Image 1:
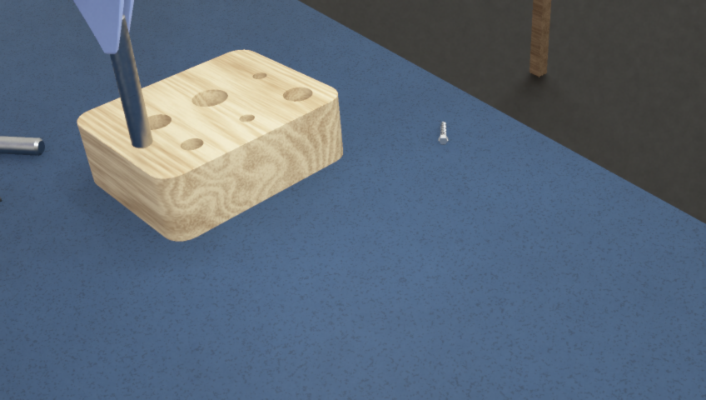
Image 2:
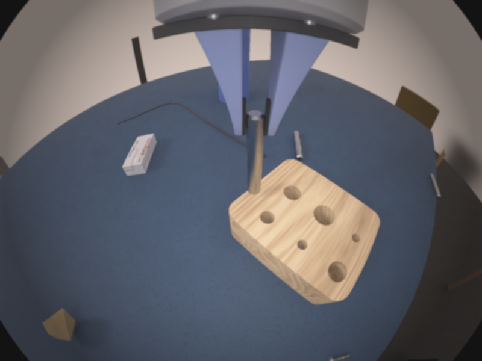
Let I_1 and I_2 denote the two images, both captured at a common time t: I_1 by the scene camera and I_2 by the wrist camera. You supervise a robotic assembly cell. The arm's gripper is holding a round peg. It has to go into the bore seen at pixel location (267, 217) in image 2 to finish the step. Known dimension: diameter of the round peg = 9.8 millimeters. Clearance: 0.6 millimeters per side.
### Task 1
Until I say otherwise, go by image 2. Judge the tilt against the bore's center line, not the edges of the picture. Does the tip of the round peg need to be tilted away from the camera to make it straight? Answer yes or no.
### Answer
no
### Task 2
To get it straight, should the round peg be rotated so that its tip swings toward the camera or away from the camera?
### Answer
Toward the camera
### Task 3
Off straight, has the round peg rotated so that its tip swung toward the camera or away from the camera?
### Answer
Away from the camera
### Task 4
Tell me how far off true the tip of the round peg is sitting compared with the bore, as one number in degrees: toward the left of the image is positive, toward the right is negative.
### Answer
-1.8°
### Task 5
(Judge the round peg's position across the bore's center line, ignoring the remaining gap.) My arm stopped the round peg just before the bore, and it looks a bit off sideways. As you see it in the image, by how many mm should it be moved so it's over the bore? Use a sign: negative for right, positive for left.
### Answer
-12.9 mm
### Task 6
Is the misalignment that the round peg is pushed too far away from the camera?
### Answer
Yes
